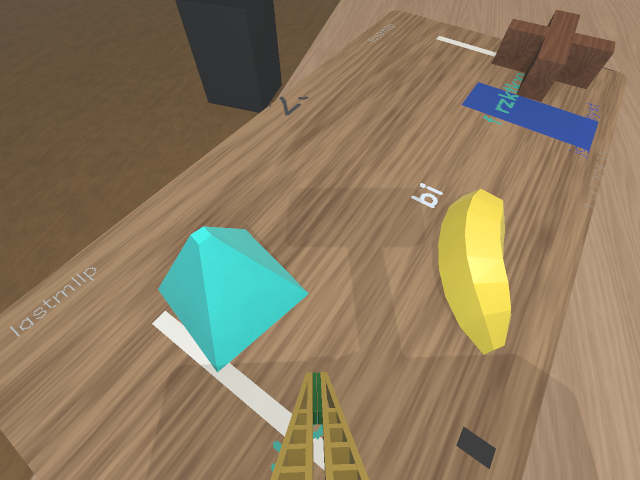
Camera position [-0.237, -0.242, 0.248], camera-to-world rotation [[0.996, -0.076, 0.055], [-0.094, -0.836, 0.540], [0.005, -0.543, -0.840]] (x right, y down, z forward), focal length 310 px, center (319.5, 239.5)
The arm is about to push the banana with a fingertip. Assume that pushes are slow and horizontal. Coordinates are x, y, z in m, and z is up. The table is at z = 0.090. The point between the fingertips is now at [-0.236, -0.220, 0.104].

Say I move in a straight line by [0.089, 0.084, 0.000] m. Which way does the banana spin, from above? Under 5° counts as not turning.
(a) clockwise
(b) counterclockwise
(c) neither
a
